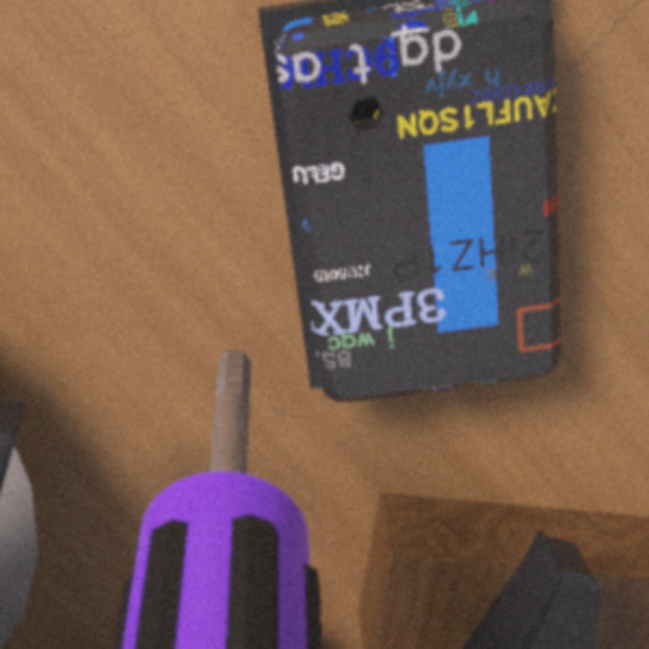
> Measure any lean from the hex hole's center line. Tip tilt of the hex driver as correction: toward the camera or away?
As correction, the tip should be tilted 4° away from the camera.
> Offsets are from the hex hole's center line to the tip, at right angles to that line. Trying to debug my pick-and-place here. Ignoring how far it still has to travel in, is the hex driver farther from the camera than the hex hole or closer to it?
Farther
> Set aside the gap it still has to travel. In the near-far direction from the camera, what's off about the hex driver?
It's too far from the camera.
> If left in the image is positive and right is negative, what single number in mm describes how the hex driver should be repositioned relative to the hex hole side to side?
-20.8 mm
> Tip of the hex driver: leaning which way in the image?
Right
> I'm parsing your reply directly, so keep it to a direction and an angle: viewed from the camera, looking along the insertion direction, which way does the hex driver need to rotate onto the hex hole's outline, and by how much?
counterclockwise 9°
